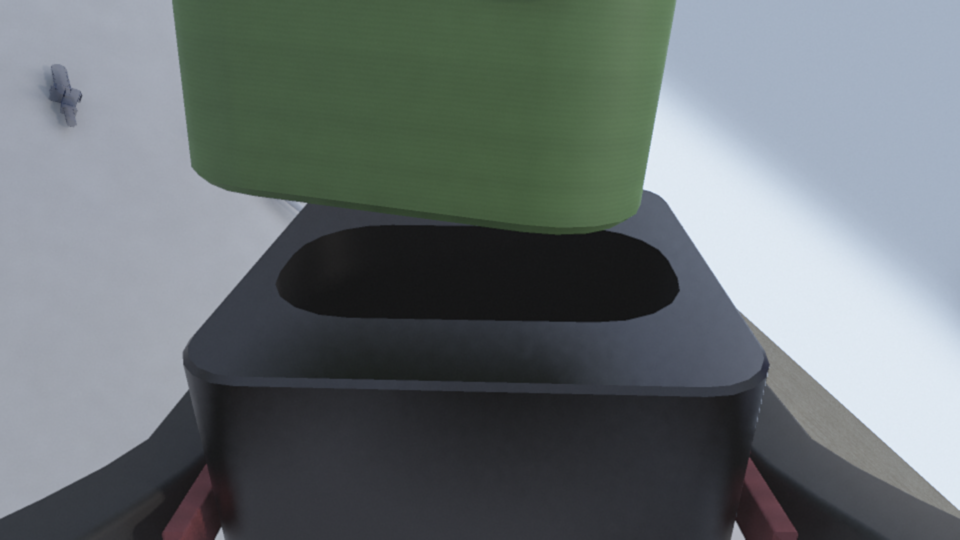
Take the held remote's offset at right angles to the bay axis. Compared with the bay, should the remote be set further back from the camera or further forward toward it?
Further back
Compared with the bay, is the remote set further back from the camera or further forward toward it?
Further forward
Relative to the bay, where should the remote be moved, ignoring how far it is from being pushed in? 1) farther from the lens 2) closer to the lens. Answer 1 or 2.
1
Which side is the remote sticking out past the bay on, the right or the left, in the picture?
left
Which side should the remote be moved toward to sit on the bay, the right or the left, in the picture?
right
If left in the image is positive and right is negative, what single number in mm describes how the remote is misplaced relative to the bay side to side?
+5.0 mm
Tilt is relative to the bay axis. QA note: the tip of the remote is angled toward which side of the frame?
Left
